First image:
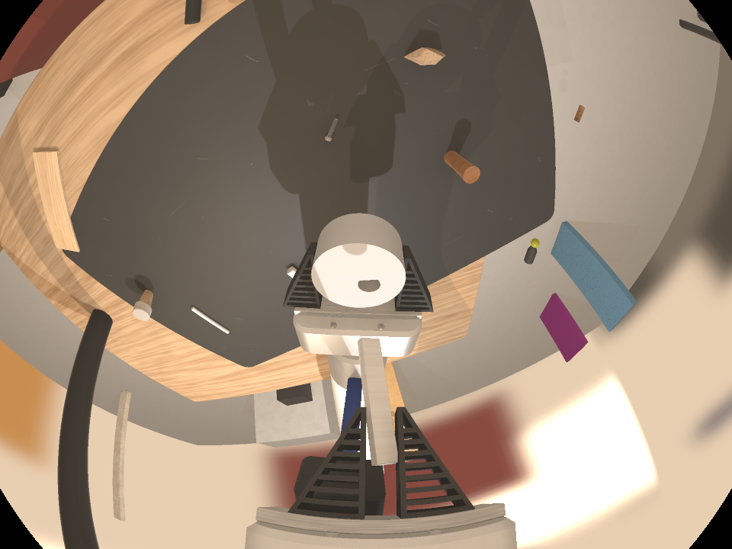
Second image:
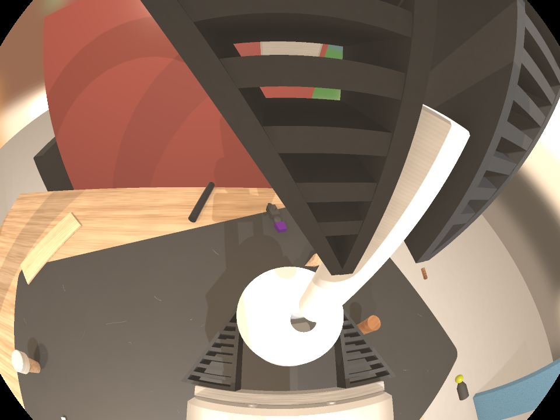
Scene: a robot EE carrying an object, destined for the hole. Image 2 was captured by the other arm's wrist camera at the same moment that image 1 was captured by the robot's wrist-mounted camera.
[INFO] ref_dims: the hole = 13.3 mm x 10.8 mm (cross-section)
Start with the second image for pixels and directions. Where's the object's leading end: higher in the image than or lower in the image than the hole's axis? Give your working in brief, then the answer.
Tip at [315, 306], hole at [303, 319]
Gap along the axis ≈ 34.9 mm
Pushed straight in, it lands at [304, 327]
Its miss has a component of 7.8 px toward the bottom of the picture
Scale that way ≈ 1.89 px/mm
Offset = 7.8 / 1.89 = 4.1 mm
Final answer: Lower
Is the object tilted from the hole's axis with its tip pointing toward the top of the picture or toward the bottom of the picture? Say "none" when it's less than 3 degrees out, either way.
none
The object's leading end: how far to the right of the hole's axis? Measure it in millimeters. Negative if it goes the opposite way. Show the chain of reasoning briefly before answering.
Tip at [315, 306], hole at [303, 319]
Gap along the axis ≈ 34.9 mm
Pushed straight in, it lands at [304, 327]
Its miss has a component of 0.2 px right
Scale that way ≈ 2.03 px/mm
Offset = 0.2 / 2.03 = 0.1 mm
Final answer: 0.1
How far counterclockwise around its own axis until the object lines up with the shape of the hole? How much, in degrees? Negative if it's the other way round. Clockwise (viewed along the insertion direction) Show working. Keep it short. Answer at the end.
Across its tip, its midline runs from [299, 302] to [331, 309]
Matched to the hole, that would run from [299, 308] to [331, 303]
So it's rolled about 23° clockwise
Final answer: 23
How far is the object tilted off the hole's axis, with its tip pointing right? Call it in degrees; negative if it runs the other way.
-7
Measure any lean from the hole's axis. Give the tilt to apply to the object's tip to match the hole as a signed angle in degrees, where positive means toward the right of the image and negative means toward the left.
+7°
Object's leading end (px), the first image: [368, 340]
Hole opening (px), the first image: [369, 284]
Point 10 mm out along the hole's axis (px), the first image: [369, 298]
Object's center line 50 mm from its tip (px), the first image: [381, 437]
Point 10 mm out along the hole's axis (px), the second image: [306, 314]
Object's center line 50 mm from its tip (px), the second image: [398, 185]
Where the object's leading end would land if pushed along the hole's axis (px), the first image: [369, 289]
